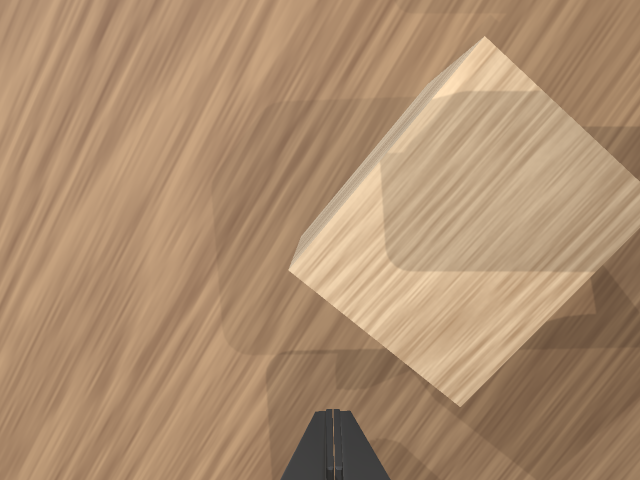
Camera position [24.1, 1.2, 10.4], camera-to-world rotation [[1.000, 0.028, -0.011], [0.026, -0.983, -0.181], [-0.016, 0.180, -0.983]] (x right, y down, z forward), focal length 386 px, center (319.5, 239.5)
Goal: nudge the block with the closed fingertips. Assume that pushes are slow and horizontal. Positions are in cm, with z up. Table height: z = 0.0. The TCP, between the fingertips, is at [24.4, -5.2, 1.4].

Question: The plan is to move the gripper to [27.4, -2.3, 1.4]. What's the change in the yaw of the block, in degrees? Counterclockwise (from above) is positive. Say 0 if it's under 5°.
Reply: 25
